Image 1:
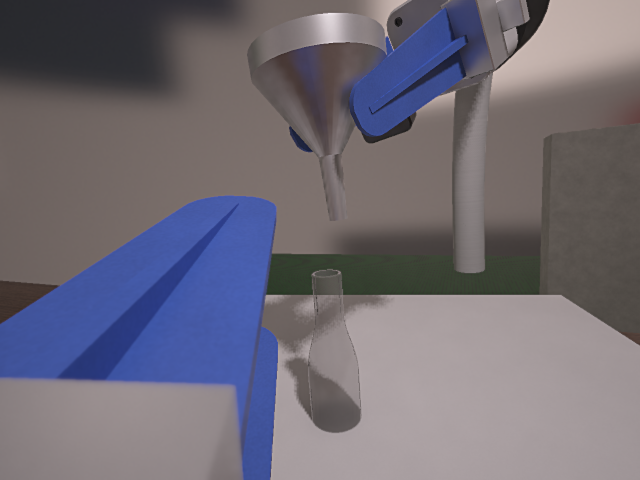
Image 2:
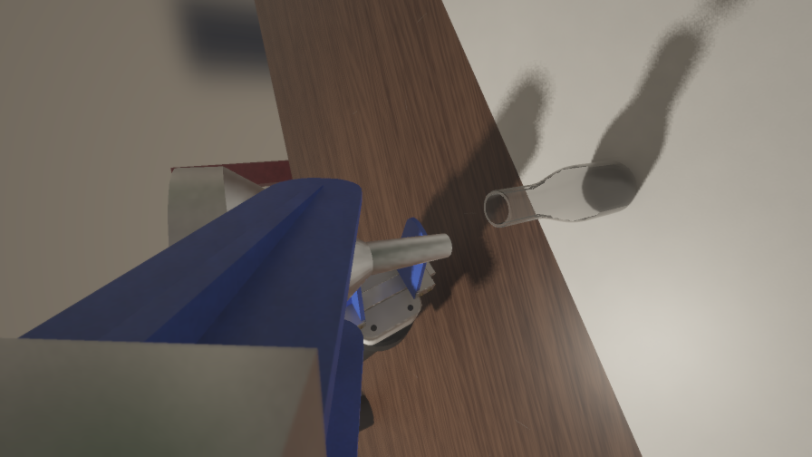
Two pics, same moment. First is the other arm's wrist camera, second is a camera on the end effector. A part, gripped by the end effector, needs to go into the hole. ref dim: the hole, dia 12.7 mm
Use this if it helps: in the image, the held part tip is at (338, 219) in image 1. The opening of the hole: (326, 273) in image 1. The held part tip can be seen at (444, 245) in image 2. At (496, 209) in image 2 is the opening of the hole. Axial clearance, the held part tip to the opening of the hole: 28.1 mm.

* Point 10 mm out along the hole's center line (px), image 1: (325, 254)
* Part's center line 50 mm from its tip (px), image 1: (324, 114)
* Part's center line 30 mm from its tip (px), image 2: (368, 258)
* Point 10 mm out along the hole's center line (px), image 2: (478, 212)
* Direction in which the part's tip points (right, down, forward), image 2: [0.89, -0.12, 0.45]
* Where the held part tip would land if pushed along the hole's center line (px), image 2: (499, 232)
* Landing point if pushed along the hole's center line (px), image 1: (342, 274)
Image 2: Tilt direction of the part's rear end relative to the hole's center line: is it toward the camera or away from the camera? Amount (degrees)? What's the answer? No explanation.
Away, 2.6°
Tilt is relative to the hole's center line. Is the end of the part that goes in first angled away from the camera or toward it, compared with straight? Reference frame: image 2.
toward
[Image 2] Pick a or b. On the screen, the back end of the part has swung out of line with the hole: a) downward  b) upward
b
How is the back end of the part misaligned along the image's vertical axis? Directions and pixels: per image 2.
Tilted up
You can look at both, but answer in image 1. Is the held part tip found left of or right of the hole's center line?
Right
